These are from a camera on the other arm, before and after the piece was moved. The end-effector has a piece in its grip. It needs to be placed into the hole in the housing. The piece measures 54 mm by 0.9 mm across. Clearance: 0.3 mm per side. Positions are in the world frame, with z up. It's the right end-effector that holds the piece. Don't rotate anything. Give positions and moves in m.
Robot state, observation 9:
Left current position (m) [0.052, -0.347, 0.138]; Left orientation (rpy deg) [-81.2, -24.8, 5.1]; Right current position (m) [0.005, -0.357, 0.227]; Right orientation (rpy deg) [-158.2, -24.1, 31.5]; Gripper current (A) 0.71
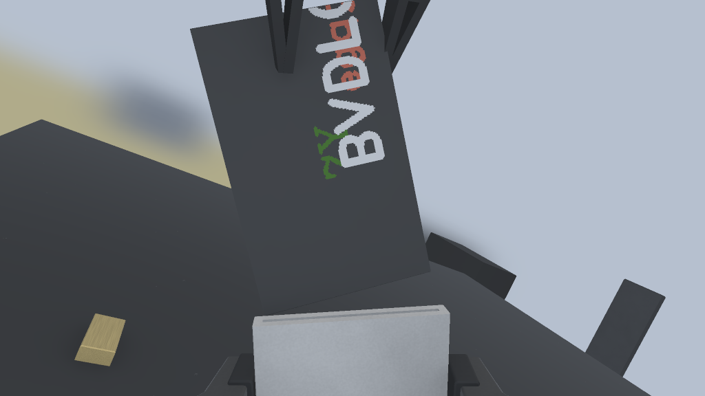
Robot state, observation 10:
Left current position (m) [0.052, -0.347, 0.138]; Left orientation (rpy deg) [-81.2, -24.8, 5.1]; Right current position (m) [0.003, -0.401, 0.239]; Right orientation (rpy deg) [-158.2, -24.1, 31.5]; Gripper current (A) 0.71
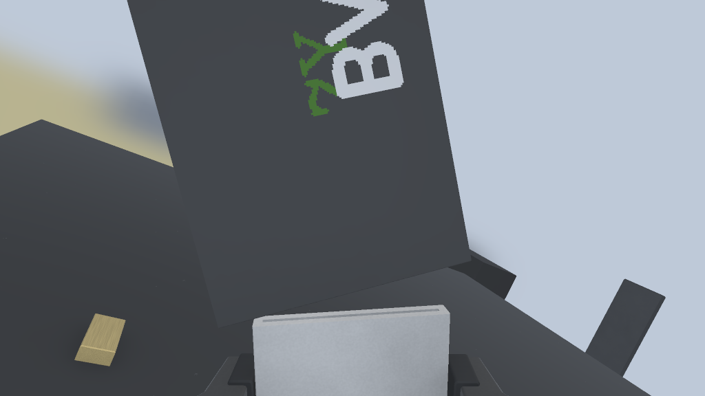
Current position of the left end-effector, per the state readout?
[0.052, -0.347, 0.138]

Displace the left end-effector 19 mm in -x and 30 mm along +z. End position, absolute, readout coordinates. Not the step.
[0.033, -0.347, 0.168]

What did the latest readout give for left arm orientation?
[-81.2, -24.8, 5.1]
